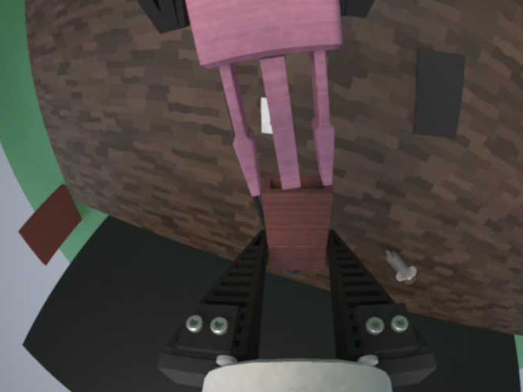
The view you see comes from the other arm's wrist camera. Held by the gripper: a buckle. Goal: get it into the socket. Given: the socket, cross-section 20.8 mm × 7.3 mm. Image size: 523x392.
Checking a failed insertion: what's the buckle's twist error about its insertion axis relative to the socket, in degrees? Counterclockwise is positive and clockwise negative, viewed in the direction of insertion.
6°
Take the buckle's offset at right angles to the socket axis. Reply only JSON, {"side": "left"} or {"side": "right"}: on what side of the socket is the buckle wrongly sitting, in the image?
{"side": "left"}
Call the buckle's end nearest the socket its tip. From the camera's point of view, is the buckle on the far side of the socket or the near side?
The near side
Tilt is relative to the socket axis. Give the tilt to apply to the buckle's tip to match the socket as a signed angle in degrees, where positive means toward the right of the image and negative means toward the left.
-6°
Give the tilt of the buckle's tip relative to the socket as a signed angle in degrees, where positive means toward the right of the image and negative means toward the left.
+6°
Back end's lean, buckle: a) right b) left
b
